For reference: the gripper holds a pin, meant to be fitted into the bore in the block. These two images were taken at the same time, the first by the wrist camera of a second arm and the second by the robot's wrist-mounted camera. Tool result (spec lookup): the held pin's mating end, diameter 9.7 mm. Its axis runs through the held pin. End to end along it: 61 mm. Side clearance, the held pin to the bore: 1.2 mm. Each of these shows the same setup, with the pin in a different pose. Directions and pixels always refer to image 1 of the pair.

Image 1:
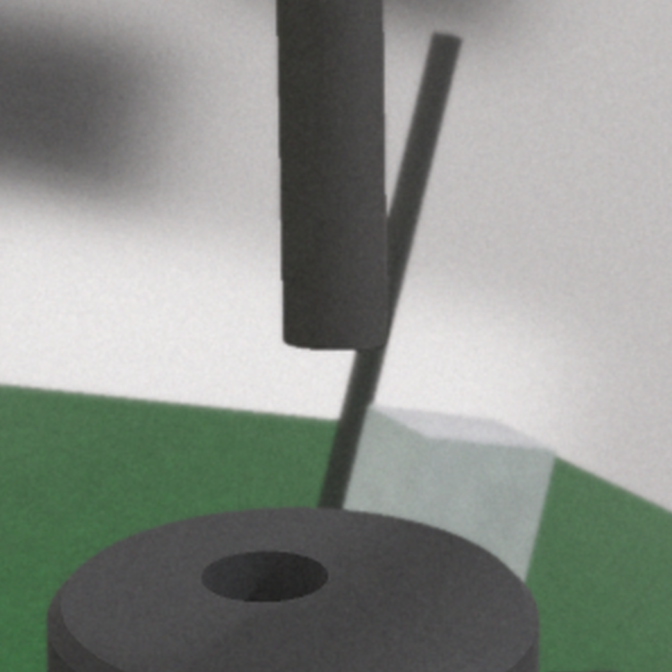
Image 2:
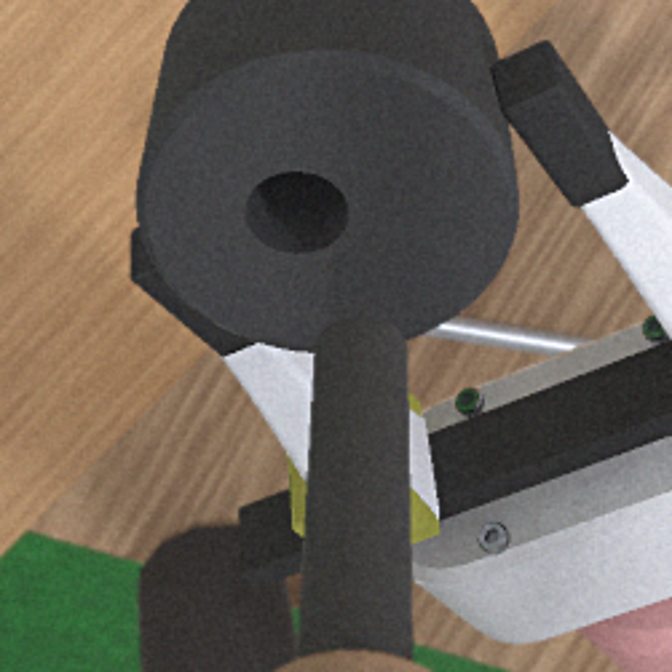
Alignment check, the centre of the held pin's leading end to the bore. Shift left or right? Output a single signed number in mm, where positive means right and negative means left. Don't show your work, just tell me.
-6.6

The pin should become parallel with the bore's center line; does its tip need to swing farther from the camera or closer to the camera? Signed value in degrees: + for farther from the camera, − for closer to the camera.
0.4

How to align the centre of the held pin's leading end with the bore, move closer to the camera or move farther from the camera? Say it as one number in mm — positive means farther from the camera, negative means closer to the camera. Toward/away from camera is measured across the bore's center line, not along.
3.3

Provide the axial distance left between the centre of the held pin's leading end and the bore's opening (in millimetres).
23.3 mm

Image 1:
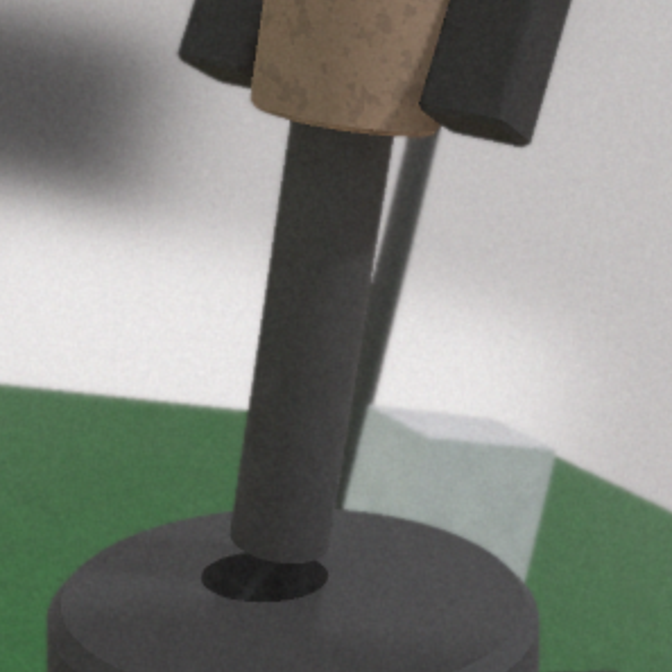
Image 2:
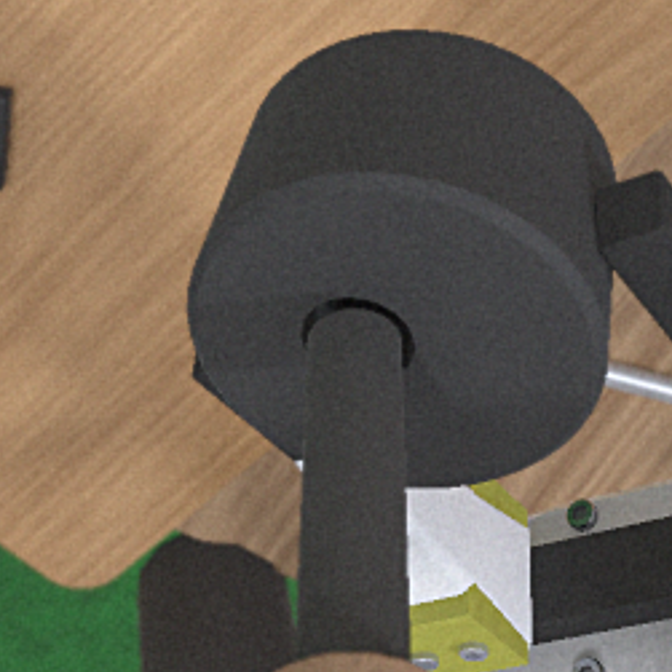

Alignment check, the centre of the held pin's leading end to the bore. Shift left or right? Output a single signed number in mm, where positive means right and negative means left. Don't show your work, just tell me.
-1.4

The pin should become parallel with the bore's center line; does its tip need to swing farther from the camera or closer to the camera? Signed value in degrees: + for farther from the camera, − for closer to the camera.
-5.6

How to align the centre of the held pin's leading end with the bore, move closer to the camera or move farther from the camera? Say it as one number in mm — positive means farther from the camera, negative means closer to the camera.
-1.9

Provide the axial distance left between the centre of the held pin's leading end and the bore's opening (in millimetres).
2.8 mm

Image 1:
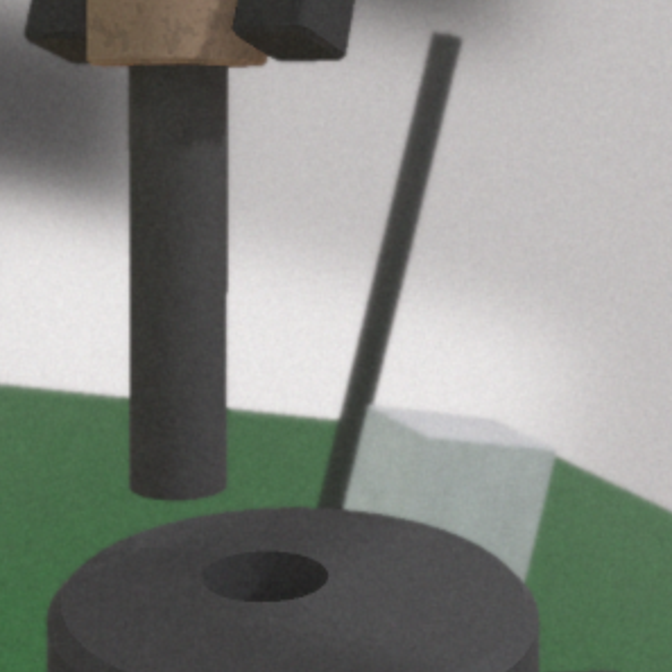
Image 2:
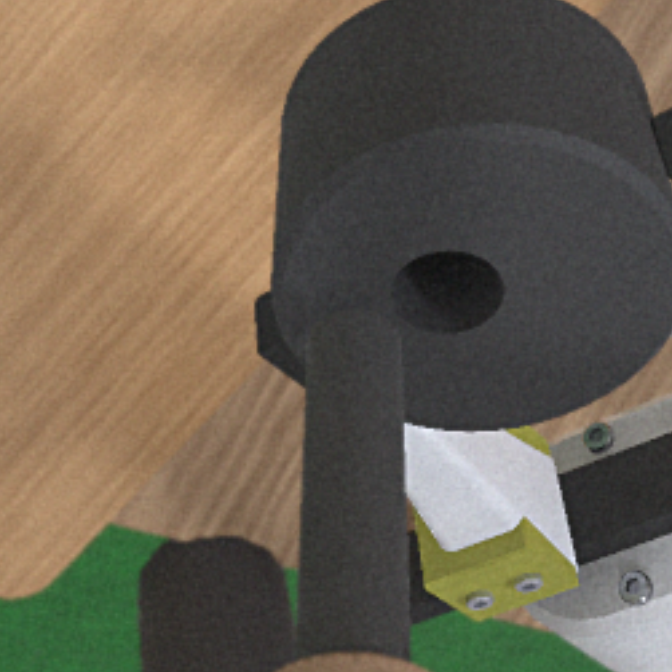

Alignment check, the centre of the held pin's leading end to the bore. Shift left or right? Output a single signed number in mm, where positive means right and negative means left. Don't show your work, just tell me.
8.2

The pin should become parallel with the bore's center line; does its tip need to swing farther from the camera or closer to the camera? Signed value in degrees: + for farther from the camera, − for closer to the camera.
1.0

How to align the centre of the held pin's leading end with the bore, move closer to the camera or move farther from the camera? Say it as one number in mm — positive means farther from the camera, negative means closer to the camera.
-5.5

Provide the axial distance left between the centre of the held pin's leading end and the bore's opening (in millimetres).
7.1 mm

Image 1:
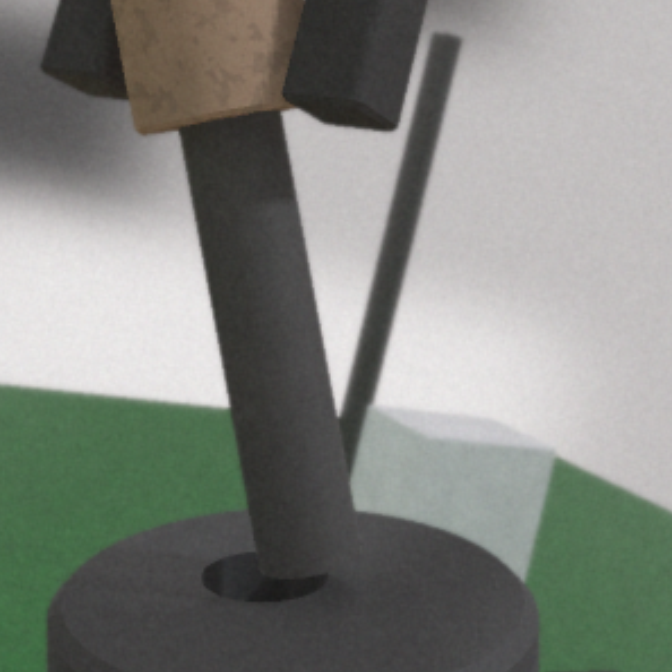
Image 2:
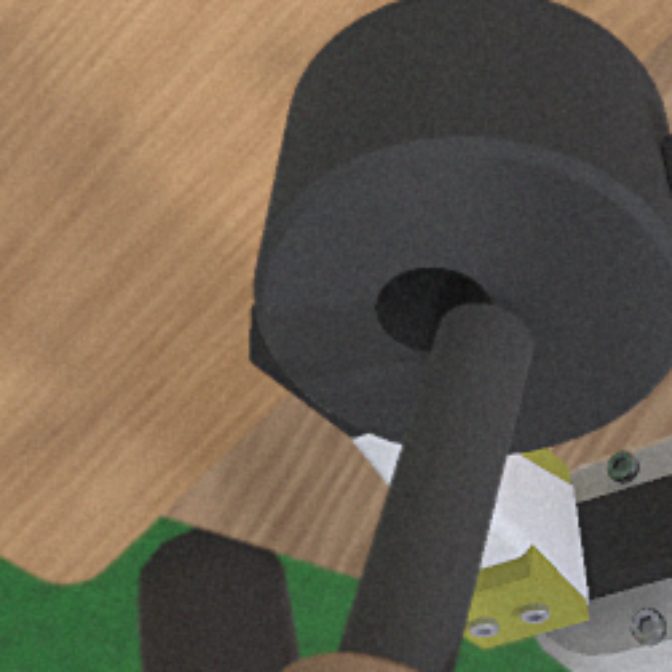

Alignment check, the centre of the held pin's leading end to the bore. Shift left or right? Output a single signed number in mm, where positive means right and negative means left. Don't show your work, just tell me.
-4.3

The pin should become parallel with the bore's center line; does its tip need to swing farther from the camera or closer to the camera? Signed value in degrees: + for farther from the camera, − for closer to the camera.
3.7

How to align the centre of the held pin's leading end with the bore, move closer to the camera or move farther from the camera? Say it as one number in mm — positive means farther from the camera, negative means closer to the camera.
3.3

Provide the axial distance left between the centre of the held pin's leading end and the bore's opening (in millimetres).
2.9 mm

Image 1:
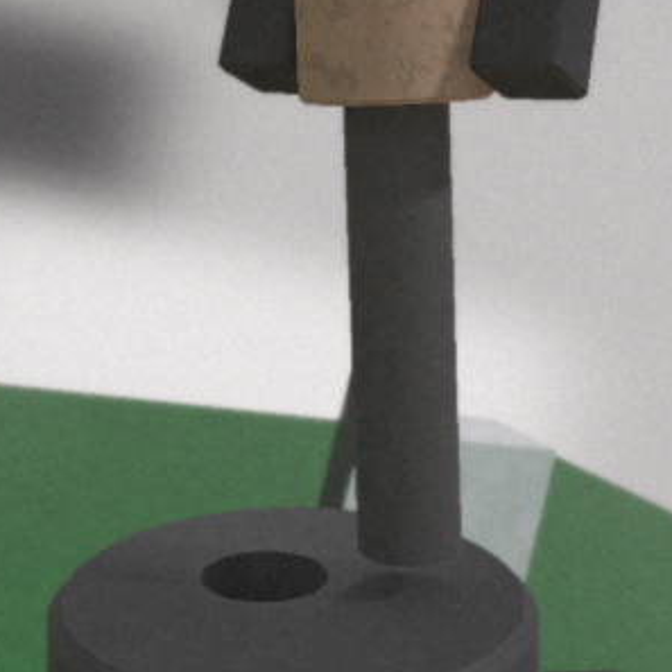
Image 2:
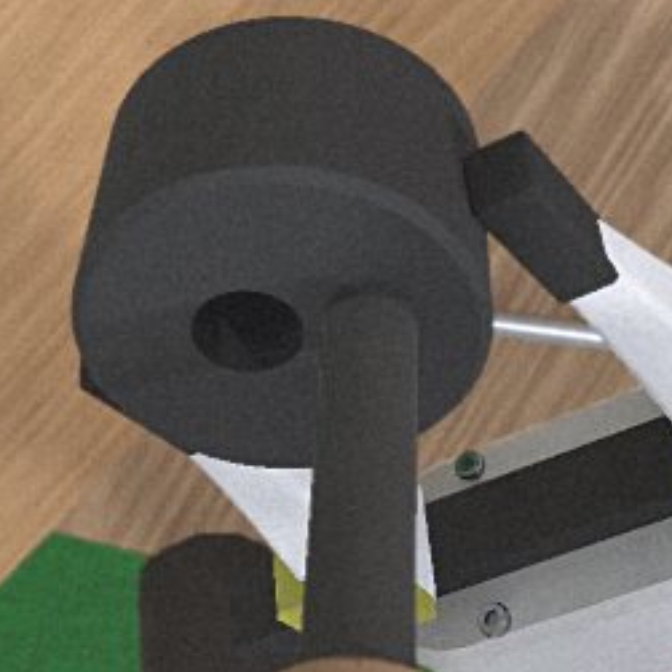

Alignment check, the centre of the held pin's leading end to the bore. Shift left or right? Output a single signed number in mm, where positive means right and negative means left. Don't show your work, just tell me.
-13.6

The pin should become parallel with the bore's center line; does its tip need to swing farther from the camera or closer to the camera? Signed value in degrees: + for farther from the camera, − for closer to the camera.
-1.0

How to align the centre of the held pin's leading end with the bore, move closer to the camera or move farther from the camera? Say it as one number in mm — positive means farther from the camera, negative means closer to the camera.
2.3

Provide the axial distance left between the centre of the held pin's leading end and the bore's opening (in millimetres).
3.8 mm
